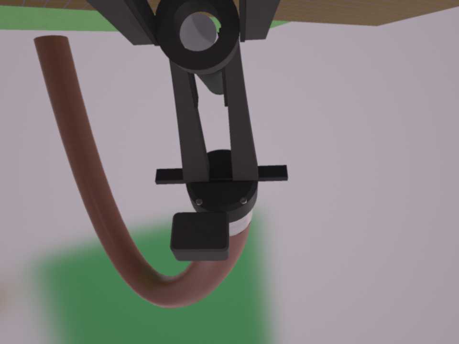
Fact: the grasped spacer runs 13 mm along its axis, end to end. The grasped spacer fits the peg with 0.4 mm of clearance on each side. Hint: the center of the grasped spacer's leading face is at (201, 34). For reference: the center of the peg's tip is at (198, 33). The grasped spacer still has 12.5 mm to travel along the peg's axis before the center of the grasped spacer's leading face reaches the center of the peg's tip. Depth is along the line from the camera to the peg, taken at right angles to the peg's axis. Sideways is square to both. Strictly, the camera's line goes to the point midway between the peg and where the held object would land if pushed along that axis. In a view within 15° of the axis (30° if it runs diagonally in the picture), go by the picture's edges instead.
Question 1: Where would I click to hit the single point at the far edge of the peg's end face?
(190, 15)

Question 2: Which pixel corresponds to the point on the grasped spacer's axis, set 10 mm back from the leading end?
(197, 27)

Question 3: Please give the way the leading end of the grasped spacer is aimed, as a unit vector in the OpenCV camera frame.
[0.03, -0.18, 0.98]

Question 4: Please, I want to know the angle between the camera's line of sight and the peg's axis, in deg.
17

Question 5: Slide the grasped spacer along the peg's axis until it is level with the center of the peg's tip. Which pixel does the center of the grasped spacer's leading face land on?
(204, 43)

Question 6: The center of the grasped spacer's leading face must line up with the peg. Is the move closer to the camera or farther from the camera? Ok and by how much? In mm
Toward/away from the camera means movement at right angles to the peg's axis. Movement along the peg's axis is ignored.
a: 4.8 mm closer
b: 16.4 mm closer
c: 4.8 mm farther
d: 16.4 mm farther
c

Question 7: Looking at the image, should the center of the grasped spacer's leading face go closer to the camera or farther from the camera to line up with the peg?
farther

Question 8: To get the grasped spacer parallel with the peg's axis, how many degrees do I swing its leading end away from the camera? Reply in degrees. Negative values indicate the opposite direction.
-2
